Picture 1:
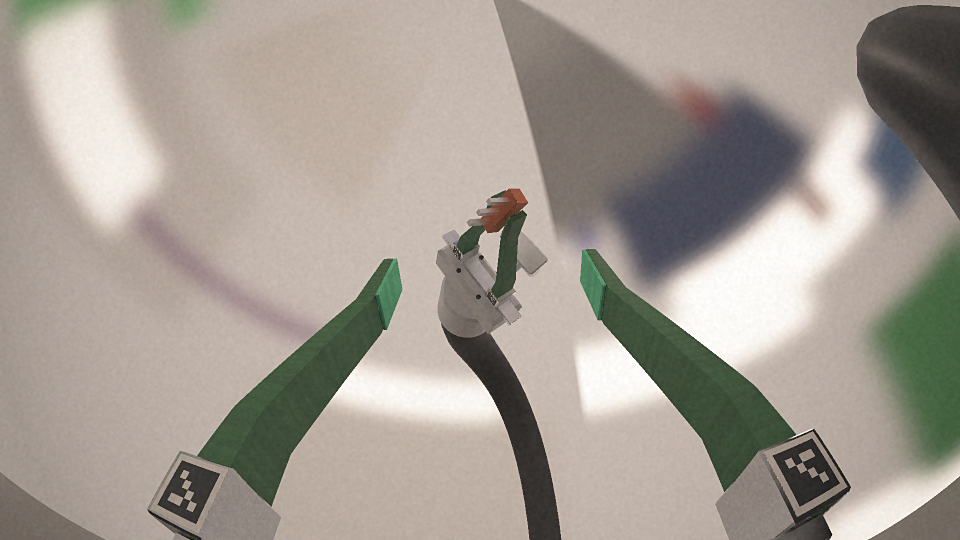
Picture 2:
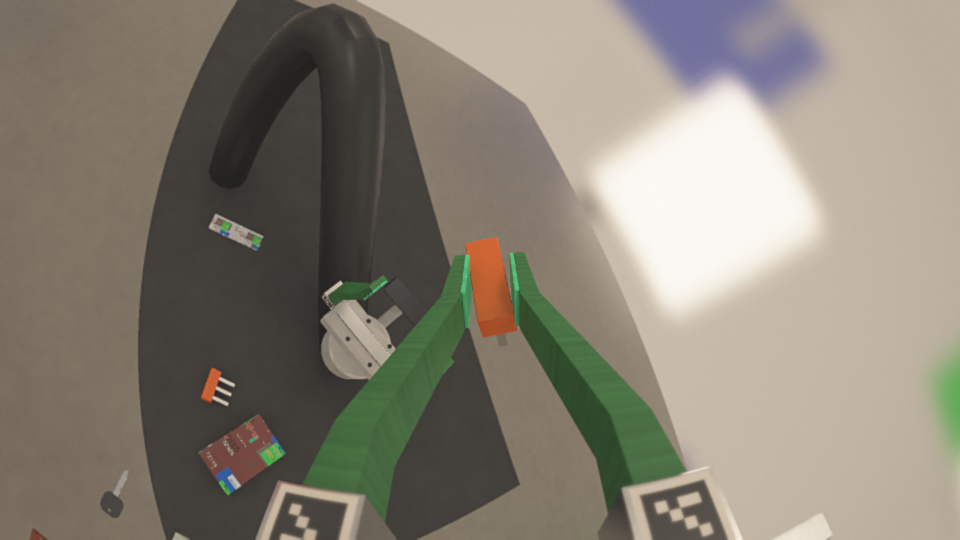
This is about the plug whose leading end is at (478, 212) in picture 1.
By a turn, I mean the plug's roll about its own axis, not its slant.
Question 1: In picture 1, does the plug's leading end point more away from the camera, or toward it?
Toward

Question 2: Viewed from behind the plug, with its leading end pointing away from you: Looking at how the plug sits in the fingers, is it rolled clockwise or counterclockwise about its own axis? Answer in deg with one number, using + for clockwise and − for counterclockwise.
-7

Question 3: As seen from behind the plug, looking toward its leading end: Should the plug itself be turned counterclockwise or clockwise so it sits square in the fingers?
Clockwise

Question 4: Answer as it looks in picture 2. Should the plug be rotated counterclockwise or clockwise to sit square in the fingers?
Clockwise
